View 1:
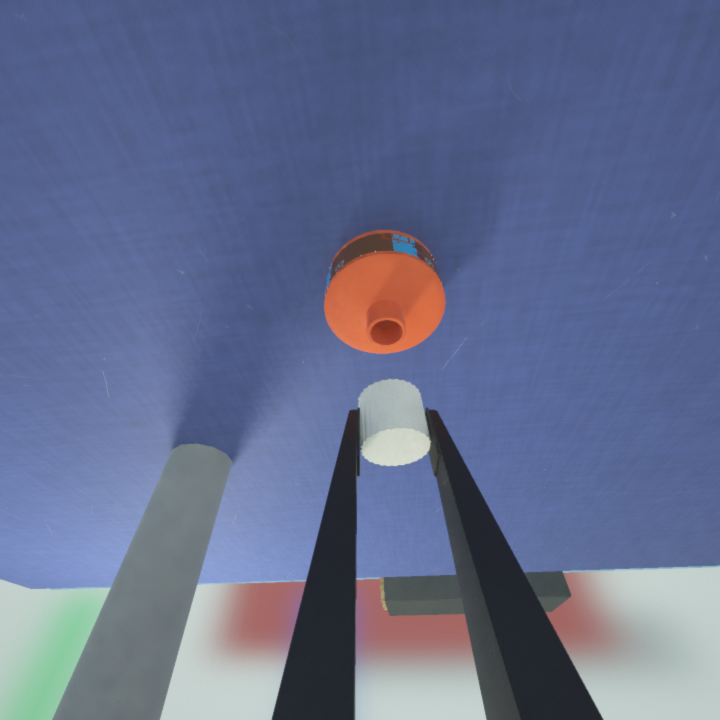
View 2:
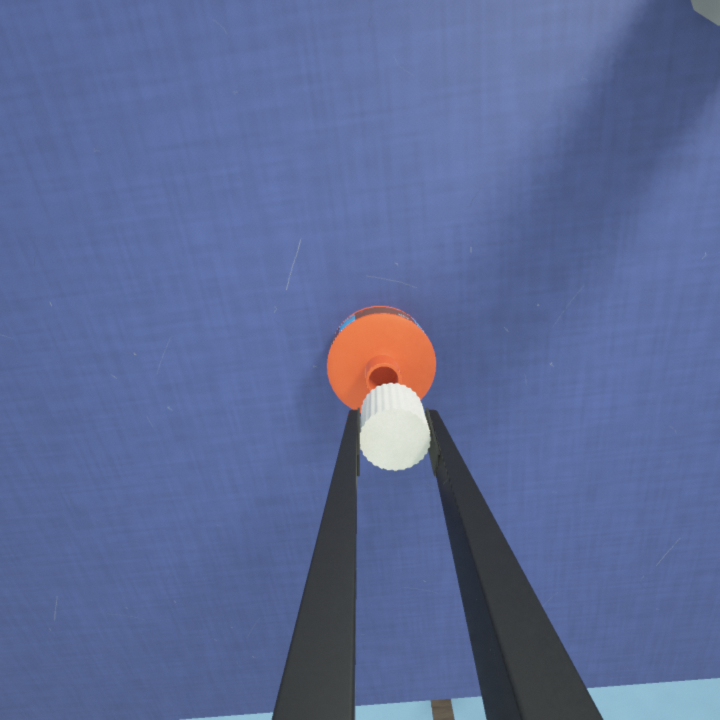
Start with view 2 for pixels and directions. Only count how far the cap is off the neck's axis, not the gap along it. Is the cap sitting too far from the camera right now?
No
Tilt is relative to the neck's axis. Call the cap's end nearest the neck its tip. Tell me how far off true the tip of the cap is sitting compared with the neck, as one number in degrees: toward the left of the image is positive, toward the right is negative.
-2°
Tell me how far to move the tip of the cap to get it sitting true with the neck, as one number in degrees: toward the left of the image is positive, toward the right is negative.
2°
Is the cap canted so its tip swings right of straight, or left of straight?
Right
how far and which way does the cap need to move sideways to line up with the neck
1 mm left
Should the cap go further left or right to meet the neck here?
left
